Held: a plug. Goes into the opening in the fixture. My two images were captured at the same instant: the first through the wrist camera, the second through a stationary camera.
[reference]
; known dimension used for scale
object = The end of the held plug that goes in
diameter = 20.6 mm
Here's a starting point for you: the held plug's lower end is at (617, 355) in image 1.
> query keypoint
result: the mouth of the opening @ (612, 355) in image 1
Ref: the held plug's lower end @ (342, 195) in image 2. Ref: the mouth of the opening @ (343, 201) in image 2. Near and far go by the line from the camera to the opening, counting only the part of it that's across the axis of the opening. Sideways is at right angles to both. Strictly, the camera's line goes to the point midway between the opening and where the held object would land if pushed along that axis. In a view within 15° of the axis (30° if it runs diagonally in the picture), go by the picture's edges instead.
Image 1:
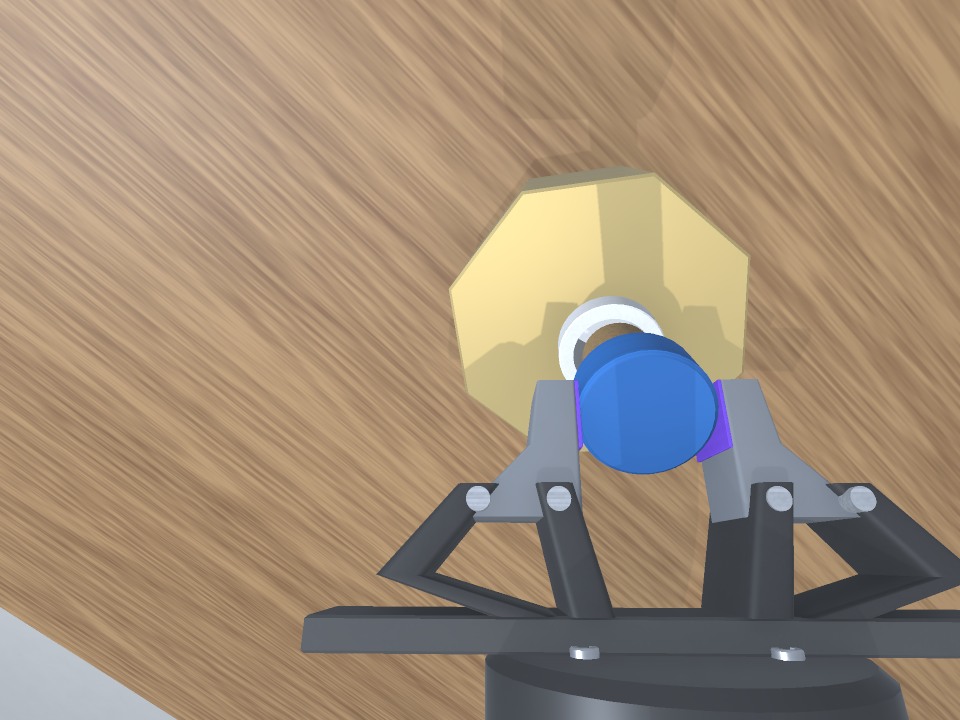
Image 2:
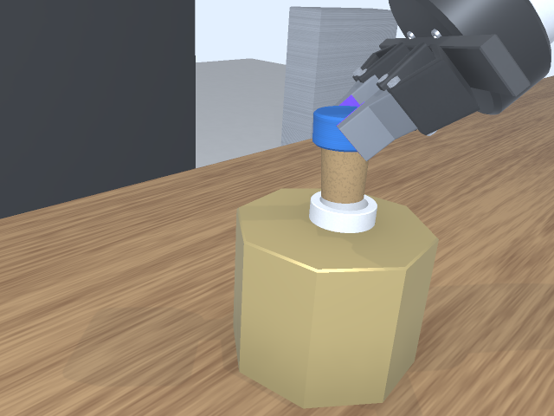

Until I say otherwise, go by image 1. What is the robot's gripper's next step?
Swing the plug's rear end 2 degrees left, pivoting on its tip. Move the plug 1 mm left. Then guide it straight in.
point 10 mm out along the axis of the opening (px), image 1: (616, 369)
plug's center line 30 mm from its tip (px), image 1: (639, 401)
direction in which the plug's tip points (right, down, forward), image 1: [0.09, -0.35, 0.93]
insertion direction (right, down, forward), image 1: [0.12, -0.38, 0.92]
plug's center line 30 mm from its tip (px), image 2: (346, 129)
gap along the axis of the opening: 2 mm
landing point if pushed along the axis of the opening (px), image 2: (341, 200)
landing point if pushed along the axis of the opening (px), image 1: (616, 353)

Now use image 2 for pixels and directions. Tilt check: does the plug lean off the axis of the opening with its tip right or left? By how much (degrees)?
right, 3 degrees

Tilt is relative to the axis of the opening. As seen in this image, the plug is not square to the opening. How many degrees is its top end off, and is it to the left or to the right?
3 degrees, to the left
